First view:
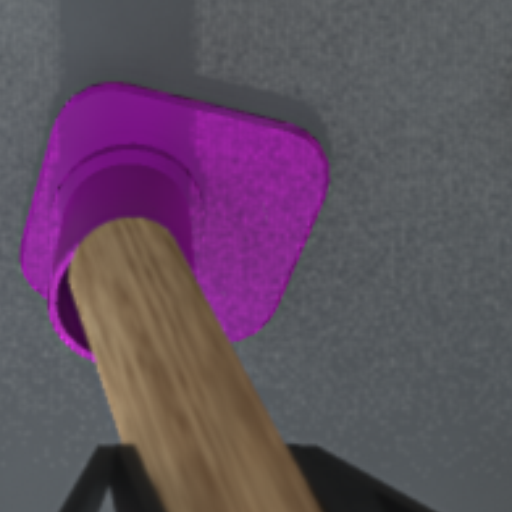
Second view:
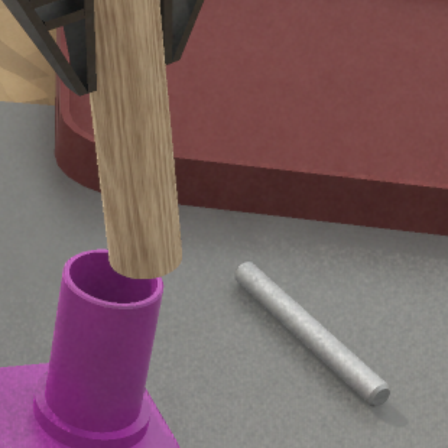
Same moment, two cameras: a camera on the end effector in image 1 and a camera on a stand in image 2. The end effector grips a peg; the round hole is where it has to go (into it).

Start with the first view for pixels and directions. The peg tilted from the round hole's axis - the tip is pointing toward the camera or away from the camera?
Toward
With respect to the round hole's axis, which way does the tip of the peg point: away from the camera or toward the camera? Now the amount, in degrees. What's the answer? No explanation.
Toward, 6°
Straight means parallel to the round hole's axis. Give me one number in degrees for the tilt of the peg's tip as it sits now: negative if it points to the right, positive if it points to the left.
+12°
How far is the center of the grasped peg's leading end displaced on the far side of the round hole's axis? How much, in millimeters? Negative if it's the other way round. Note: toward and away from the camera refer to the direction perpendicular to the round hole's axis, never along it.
-8.0
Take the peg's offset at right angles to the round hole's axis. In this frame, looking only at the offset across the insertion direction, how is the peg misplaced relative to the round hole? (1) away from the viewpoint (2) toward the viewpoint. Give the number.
2
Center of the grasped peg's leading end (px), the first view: x=124, y=268
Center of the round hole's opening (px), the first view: x=120, y=300
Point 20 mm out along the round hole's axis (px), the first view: x=116, y=369
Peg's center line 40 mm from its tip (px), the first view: x=212, y=474
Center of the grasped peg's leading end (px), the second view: x=145, y=257
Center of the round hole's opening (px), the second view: x=113, y=276
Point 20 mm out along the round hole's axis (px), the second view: x=128, y=185
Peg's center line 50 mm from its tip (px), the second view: x=119, y=6
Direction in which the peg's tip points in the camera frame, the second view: [0.16, 0.89, 0.43]
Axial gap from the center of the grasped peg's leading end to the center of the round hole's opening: 9.6 mm
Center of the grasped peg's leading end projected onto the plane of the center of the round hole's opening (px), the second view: x=137, y=300
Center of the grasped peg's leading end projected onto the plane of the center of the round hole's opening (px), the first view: x=126, y=241
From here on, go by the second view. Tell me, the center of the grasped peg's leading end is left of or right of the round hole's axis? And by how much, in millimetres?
Right, 5.2 mm
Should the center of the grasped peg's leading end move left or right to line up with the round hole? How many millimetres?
Left, 5.2 mm
